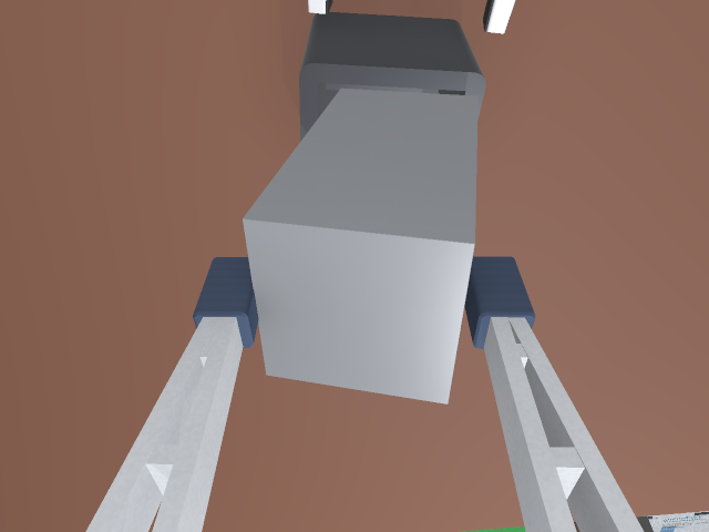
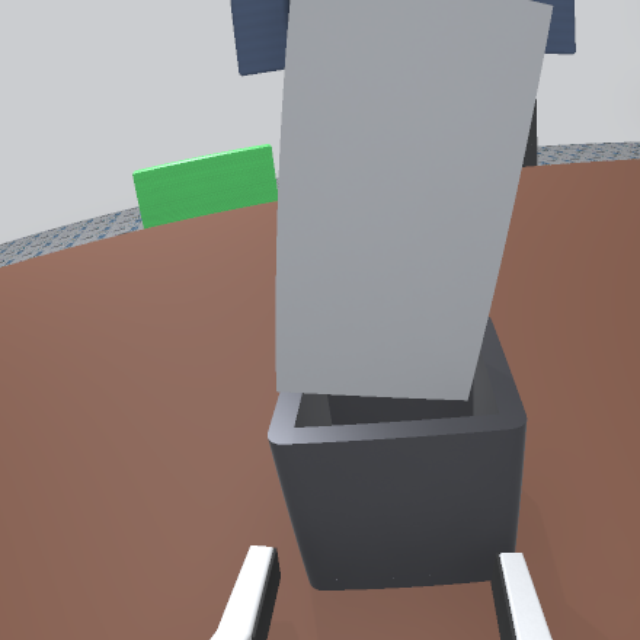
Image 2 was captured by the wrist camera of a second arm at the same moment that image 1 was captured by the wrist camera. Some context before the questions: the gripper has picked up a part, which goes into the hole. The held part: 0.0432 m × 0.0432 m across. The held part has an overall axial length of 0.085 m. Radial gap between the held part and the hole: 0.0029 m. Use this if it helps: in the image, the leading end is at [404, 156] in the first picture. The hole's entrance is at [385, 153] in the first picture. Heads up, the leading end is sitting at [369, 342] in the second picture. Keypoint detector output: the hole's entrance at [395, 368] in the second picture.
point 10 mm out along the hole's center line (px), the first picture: [385, 167]
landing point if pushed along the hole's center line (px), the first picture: [402, 140]
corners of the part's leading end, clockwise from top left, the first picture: [341, 88], [478, 96], [460, 218], [342, 206]
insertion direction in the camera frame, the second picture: [0.07, 0.87, 0.48]

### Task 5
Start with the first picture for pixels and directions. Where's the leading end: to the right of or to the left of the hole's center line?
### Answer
right

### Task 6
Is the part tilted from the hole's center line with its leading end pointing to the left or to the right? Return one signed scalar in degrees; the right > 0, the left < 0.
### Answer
10

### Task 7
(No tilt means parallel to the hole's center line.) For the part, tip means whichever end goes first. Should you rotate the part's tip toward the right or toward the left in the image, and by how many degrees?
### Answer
Toward the left, 10°
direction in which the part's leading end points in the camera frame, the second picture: [-0.12, 0.82, 0.56]
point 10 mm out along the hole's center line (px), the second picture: [392, 336]

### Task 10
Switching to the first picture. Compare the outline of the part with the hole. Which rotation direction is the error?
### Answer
Counterclockwise
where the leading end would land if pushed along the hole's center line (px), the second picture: [374, 380]
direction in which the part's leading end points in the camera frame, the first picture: [0.21, -0.58, 0.79]
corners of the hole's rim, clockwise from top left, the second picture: [317, 334], [472, 322], [499, 413], [293, 427]
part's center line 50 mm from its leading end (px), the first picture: [380, 233]
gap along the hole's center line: 11.3 mm

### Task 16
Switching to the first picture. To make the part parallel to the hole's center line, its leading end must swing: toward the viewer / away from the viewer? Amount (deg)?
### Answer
toward, 8°

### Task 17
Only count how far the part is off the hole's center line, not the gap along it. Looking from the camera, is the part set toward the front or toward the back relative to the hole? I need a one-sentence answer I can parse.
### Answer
It is set toward the front.

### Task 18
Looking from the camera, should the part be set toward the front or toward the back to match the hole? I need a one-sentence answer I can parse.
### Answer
It should be set toward the back.

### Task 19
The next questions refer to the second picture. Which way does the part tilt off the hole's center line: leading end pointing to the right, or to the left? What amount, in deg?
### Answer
left, 11°

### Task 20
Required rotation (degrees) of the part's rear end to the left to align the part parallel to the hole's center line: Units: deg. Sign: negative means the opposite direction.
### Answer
11
